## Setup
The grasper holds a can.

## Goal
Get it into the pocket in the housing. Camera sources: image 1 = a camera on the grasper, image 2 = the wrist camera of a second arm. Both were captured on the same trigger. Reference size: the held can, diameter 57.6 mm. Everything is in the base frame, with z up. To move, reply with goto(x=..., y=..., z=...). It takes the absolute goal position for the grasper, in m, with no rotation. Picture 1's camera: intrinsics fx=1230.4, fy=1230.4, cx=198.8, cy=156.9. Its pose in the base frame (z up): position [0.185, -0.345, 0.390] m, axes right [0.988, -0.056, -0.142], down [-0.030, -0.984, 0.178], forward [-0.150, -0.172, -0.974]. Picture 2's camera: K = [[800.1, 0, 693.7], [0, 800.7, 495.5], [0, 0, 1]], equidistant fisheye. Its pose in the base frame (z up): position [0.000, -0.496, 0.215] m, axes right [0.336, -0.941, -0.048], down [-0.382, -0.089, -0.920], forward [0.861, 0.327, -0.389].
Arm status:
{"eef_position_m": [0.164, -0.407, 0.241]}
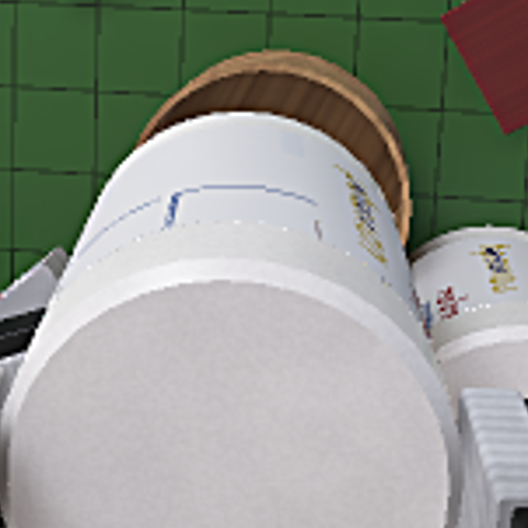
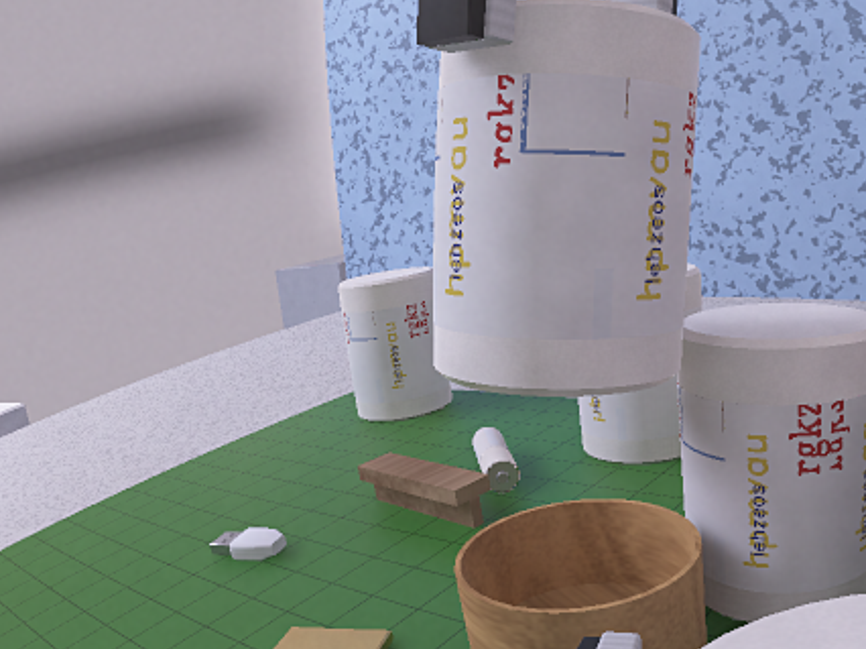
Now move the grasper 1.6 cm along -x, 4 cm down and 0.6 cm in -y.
goto(x=0.148, y=-0.413, z=0.201)

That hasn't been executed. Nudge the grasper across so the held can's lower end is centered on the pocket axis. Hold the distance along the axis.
goto(x=0.164, y=-0.407, z=0.241)
